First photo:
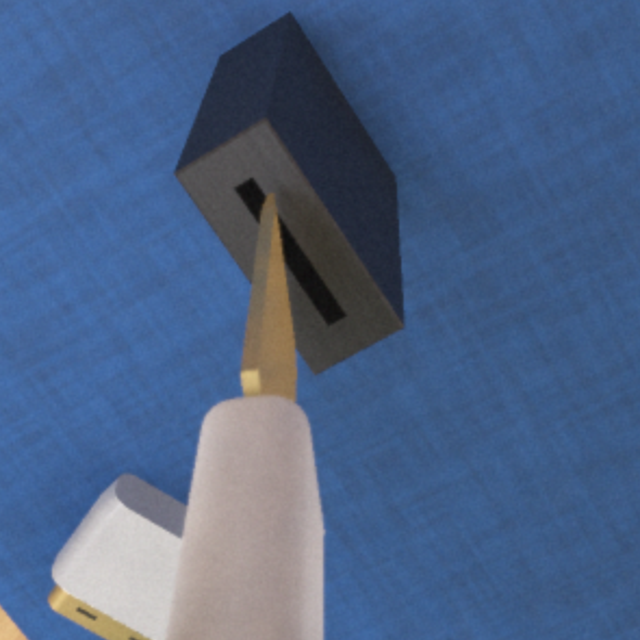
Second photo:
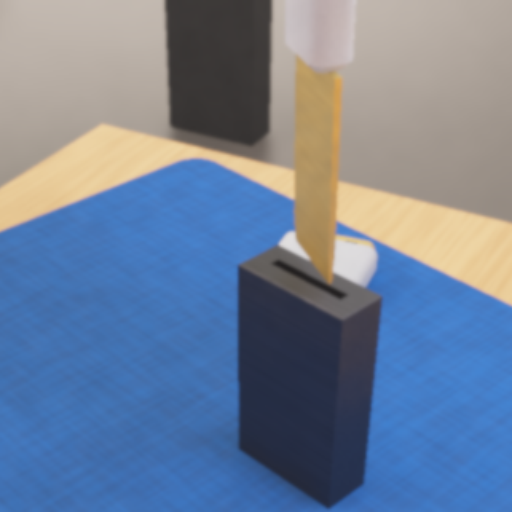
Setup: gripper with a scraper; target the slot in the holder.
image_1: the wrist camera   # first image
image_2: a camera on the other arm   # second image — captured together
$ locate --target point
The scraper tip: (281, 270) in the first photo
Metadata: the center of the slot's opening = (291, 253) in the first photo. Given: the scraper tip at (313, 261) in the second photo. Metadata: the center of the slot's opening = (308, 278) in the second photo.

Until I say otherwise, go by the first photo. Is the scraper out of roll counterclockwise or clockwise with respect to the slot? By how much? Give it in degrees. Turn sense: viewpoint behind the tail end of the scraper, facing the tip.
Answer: Clockwise, 25 degrees
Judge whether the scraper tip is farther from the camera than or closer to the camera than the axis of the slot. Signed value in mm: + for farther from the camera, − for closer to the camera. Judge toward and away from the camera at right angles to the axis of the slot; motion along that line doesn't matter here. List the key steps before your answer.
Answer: The first photo: tip at (281, 270), slot at (291, 253)
The second photo: tip at (313, 261), slot at (308, 278)
Let g be the gap along the axis, d the offset away from the first photo's camera, and s the offset to the right in the first photo
s ≈ -1.0 mm
In the first photo it looks 2.4 mm out along the axis: 0.39 g + 0.92 d + 0.01 s = 2.4
In the second photo it looks 4.4 mm out along the axis: 0.85 g + 0.52 d - 0.08 s = 4.4
Solving: g = 4.7 mm, d = 0.6 mm
Final answer: 0.6
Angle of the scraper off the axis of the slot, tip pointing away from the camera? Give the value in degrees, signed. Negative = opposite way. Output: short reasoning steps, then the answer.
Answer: If it were straight, the scraper would be seen about 24° from end-on
It's seen about 23° from end-on
Its tail end leans 24 - 23 = 1° closer to the camera, so its tip points farther from the camera
Final answer: 1
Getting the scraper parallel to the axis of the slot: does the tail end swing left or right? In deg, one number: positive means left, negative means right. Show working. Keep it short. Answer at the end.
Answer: Tip at (281, 270)
50 mm back along its center line: (265, 466)
If it were straight, that would be at (252, 469)
The difference has a component of 11.9 px right
At about 10.05 px/mm, that's 11.9 / 10.05 = 1.2 mm
Its tail end leans asin(1.2 / 50) = 1° that way, so its tip points left
Final answer: 1
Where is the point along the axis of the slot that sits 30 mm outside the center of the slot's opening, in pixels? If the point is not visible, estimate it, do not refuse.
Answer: (278, 353)
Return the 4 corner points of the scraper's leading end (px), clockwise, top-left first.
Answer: (267, 193), (274, 193), (294, 342), (288, 343)
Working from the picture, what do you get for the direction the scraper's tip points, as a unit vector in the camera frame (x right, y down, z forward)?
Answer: [0.05, -0.42, 0.91]
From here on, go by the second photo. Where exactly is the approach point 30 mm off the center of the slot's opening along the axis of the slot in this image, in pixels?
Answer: (314, 168)
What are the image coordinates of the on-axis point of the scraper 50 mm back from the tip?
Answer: (318, 64)
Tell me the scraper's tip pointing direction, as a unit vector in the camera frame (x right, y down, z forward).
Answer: [0.03, 0.77, 0.63]
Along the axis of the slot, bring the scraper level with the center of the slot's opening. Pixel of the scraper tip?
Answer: (312, 277)
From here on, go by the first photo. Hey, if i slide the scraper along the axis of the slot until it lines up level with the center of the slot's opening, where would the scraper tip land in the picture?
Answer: (283, 256)
